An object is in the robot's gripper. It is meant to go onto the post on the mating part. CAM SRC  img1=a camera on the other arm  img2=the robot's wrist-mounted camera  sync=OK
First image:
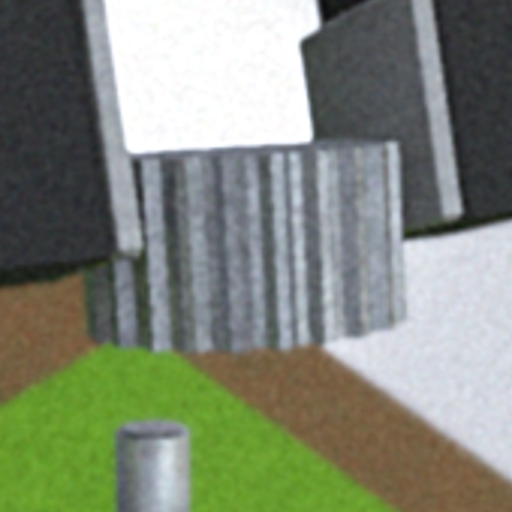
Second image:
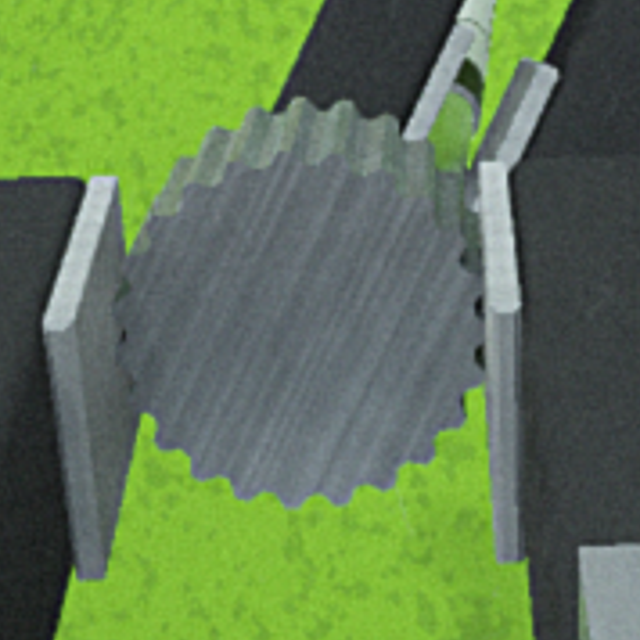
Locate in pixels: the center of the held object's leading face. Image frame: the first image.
[247, 324]
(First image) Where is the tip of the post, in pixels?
[152, 426]
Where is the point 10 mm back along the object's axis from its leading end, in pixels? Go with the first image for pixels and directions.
[240, 195]
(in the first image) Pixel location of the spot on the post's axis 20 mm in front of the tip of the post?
[149, 169]
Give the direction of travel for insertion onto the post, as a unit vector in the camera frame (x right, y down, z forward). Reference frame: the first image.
[0.00, 0.99, 0.15]
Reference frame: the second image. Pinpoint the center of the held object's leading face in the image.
[314, 262]
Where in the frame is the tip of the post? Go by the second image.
[414, 269]
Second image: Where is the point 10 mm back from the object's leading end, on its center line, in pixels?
[304, 313]
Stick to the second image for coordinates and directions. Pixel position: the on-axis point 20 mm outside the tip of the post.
[393, 375]
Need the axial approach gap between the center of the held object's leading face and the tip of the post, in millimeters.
8.1 mm
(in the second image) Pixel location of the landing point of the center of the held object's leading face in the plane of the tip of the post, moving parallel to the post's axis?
[327, 226]
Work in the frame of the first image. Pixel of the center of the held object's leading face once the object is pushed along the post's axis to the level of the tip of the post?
[247, 426]
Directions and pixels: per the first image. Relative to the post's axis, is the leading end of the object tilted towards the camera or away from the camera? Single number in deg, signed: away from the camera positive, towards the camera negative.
+2
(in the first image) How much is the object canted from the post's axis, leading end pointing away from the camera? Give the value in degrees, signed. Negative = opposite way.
+2
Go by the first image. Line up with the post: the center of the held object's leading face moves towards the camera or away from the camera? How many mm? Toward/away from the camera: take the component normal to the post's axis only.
away, 0.6 mm
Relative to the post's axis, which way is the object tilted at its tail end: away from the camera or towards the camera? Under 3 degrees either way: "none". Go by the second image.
none
